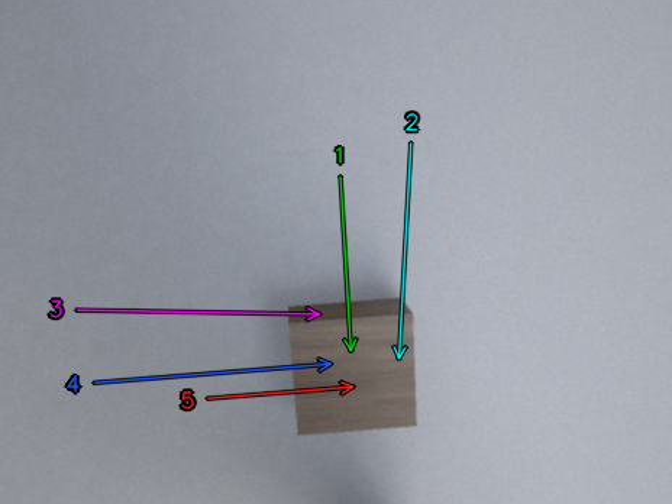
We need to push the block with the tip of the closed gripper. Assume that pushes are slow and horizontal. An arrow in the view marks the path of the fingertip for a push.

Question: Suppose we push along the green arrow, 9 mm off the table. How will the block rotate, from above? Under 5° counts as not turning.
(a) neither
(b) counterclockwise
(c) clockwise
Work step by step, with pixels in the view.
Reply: The push goes from [340, 176] to [350, 350].
In the view, it goes mostly down.
The center of mass is at [350, 364]. Projected to the push's height, it's at [351, 368].
The push's line passes through the center of mass.
Pushing down, through the center of mass, slides it with almost no turn.
Answer: a
